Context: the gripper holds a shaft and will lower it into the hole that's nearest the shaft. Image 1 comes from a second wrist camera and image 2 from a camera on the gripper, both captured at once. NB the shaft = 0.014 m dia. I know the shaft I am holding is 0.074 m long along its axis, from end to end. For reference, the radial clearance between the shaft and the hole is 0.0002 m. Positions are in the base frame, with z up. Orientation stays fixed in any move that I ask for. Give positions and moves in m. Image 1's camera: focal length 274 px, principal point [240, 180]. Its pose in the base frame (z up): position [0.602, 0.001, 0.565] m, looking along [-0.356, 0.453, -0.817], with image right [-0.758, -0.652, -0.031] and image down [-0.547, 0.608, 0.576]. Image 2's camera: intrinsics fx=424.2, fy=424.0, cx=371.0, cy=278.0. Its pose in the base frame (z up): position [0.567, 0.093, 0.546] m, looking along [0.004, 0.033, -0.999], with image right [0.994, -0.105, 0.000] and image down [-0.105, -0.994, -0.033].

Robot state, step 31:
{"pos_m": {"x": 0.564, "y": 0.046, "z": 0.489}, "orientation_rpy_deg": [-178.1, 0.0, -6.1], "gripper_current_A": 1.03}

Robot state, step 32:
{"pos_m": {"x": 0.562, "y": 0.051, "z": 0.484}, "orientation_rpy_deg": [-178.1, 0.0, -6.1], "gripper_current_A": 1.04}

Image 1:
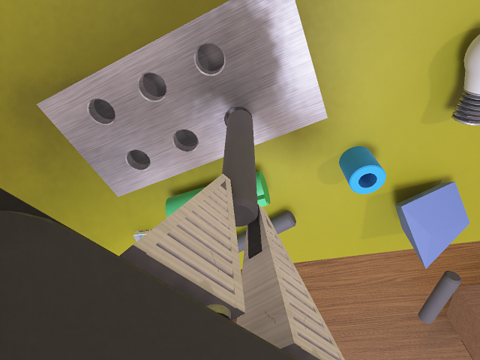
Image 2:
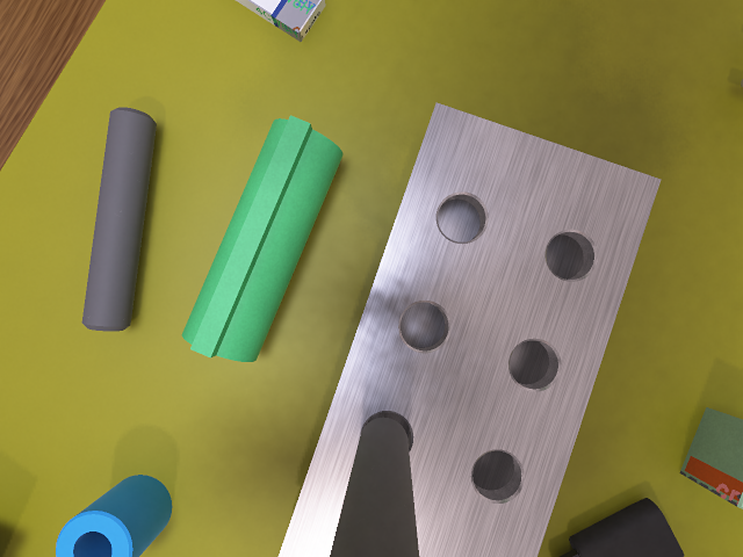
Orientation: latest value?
[-178.1, 0.0, -6.1]
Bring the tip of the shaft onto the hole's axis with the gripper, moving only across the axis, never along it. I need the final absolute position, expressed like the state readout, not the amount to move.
{"x": 0.563, "y": 0.051, "z": 0.484}
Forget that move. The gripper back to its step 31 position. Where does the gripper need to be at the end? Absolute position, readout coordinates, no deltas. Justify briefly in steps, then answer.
Now at {"x": 0.562, "y": 0.051, "z": 0.484}
Move by {"x": 0.002, "y": -0.005, "z": 0.005}
x: 0.562 + 0.002 = 0.564
y: 0.051 - 0.005 = 0.046
z: 0.484 + 0.005 = 0.489
Final answer: {"x": 0.564, "y": 0.046, "z": 0.489}
